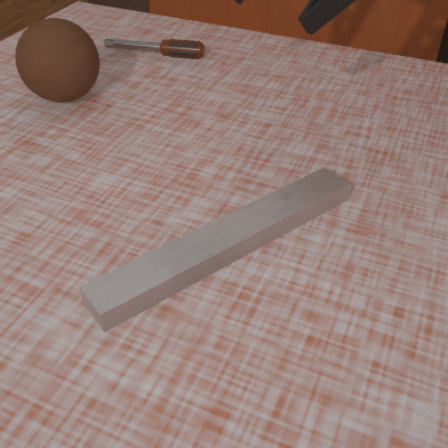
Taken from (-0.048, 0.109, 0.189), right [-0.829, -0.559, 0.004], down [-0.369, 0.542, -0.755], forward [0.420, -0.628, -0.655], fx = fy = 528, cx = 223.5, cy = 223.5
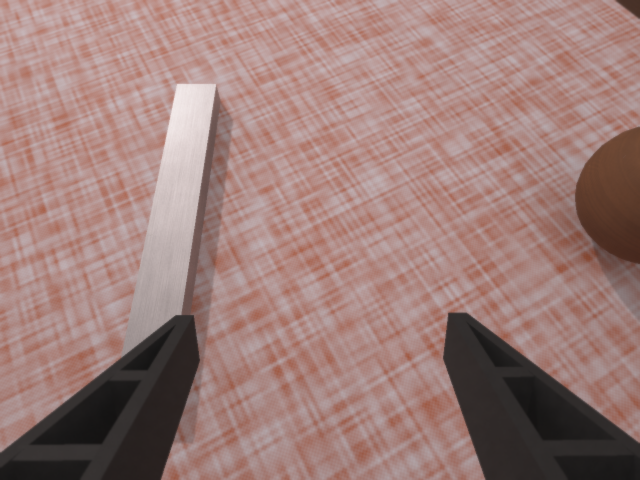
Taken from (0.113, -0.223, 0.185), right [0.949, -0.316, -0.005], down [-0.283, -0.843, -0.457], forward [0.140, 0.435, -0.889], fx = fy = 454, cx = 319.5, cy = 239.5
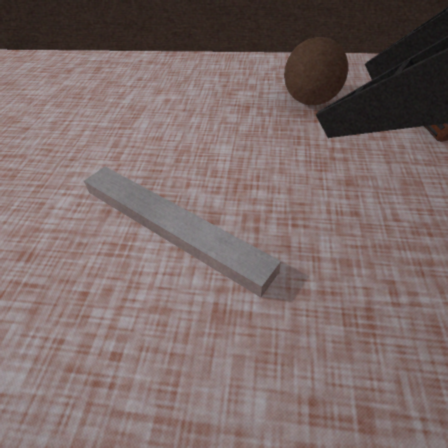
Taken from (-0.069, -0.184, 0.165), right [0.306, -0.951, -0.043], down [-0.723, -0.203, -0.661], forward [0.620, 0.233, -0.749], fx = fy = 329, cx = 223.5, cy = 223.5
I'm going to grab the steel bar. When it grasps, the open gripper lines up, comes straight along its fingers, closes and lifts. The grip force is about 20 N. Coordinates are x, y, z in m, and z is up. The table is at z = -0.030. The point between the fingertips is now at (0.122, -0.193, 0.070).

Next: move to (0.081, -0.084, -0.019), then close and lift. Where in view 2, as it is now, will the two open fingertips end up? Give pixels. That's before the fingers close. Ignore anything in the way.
(120, 212) and (242, 210)

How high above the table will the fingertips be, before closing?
0.011 m

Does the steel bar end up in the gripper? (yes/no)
yes

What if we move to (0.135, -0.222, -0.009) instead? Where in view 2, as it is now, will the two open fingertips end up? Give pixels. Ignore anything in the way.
(293, 452) and (457, 450)
